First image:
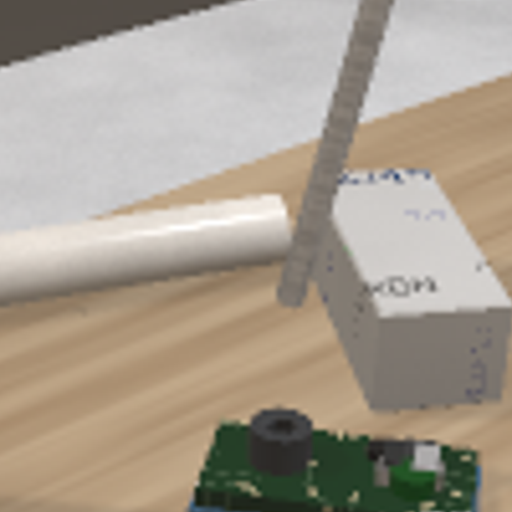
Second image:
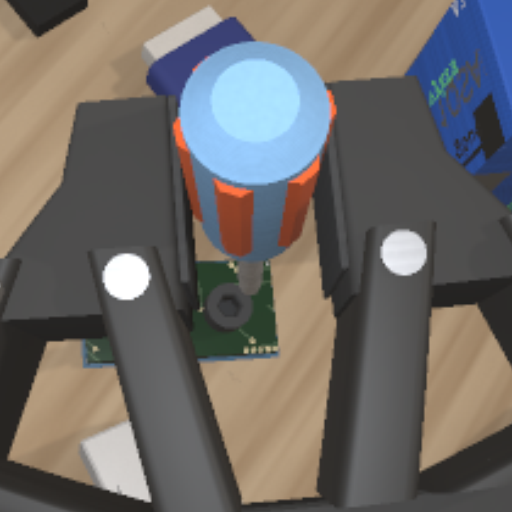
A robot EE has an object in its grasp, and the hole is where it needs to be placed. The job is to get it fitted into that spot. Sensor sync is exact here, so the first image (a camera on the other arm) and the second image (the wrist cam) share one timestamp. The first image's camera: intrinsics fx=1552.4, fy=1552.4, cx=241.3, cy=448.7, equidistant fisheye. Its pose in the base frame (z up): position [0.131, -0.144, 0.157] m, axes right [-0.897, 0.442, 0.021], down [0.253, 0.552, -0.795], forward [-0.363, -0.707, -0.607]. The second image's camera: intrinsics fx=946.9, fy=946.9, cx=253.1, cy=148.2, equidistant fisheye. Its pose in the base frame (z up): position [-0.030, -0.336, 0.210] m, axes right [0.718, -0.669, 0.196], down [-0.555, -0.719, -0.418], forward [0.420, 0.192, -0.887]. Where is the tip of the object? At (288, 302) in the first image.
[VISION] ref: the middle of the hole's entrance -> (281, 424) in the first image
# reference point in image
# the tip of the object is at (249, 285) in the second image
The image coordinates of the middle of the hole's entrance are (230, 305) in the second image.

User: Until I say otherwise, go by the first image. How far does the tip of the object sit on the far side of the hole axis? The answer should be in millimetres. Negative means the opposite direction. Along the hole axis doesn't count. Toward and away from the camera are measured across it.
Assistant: 0
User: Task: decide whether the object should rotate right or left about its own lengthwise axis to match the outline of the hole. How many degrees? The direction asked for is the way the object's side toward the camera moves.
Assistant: Can't tell exactly from this view: somewhere between 20° left and 9° right. I'd look again from closer, or from another side.
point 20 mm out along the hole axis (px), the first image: (288, 312)
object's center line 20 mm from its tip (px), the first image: (323, 184)
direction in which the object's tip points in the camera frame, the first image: [-0.24, 0.82, 0.52]
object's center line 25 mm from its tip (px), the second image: (250, 263)
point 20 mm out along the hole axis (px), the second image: (248, 287)
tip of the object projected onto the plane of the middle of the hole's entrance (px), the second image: (230, 305)
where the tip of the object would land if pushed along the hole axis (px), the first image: (281, 424)
